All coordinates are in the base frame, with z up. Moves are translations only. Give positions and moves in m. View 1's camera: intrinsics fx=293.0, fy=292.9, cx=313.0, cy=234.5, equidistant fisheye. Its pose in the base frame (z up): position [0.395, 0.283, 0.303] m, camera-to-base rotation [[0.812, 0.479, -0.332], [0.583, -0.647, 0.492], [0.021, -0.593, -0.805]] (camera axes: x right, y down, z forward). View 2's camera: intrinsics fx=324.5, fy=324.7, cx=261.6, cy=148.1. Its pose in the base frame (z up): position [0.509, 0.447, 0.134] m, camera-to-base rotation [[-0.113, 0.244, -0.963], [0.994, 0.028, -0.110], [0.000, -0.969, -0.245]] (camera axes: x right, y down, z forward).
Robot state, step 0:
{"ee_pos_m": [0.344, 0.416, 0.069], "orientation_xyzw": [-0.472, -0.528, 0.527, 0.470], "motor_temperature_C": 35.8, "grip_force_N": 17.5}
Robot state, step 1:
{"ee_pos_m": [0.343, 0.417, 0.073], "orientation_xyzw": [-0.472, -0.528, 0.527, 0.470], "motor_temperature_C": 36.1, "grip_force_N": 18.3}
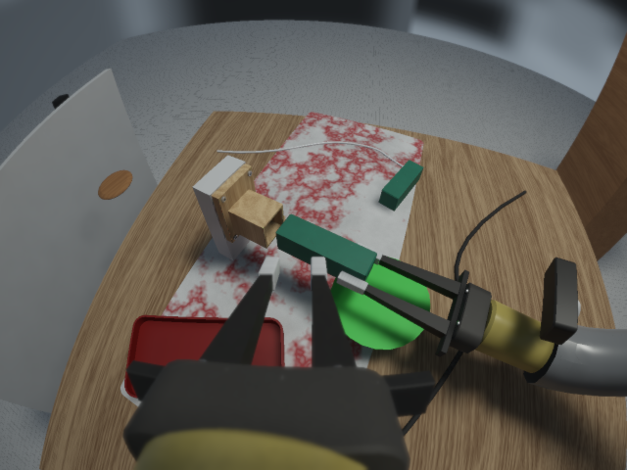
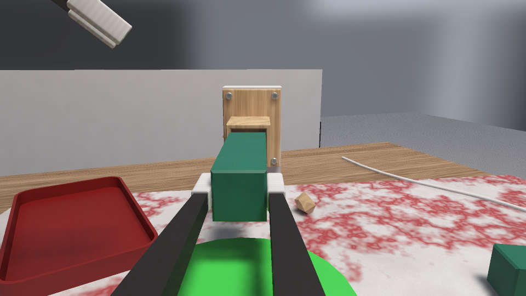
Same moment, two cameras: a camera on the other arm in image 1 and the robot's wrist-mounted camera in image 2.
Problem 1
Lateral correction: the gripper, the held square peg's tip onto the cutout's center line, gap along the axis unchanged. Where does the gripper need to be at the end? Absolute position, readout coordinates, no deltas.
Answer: [0.343, 0.417, 0.073]
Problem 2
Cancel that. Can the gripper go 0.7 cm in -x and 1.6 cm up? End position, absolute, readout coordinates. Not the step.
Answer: [0.336, 0.417, 0.089]
